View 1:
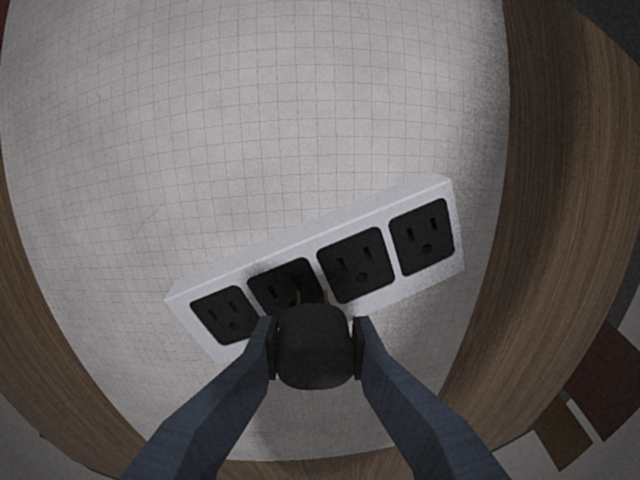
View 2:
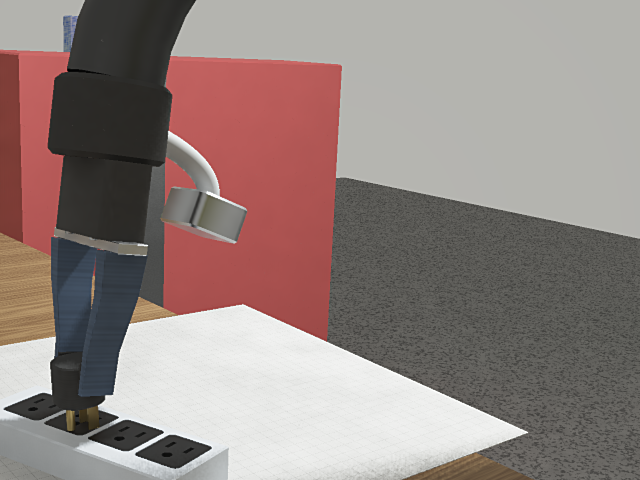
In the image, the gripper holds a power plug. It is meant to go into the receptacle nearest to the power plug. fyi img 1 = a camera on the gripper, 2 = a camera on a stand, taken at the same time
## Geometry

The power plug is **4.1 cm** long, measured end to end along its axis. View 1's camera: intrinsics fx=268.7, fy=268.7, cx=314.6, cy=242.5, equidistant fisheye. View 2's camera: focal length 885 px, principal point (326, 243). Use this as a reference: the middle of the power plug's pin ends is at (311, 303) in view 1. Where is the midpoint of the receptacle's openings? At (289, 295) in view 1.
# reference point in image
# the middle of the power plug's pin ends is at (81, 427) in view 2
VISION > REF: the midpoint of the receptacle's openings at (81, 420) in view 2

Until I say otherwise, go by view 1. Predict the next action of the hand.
Tilt the power plug's tail end 3° right and 2° to the near side, pivoting on its tip. Turn it 22° counterclockwise, as seen from its tail end. Shift the power plug 10.2 mm left and 5.3 mm to the near side. Then push it straight in.
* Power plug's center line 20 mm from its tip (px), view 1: (313, 332)
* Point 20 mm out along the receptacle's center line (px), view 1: (290, 322)
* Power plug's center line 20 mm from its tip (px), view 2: (78, 395)
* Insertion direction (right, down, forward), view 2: [-0.05, 0.97, 0.22]
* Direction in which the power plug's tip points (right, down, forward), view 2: [0.01, 0.98, 0.21]
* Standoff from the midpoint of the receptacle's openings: 0.5 mm
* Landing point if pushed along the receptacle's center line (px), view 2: (81, 428)
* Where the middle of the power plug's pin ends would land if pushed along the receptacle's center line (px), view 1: (311, 302)
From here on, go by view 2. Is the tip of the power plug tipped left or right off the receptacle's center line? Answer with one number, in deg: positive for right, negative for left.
3
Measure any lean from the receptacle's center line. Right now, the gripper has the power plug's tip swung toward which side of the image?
Right
